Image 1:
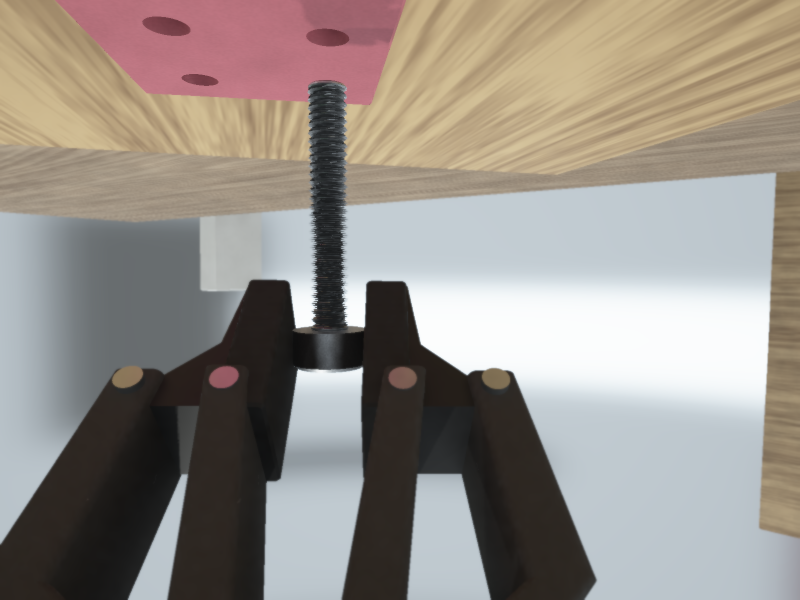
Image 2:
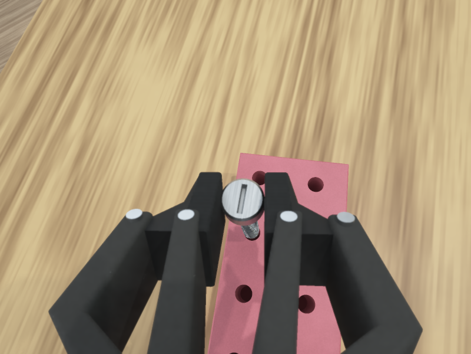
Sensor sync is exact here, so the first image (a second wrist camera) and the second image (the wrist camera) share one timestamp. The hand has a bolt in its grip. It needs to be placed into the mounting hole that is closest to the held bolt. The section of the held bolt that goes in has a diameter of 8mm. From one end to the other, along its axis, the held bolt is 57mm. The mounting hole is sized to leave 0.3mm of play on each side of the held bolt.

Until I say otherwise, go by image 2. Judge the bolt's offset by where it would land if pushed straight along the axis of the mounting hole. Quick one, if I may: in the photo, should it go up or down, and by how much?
Up, 1.0 mm
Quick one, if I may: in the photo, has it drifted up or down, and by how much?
Down, 1.0 mm
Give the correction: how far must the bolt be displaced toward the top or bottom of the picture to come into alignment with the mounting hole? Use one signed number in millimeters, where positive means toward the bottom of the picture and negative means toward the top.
-1.0 mm
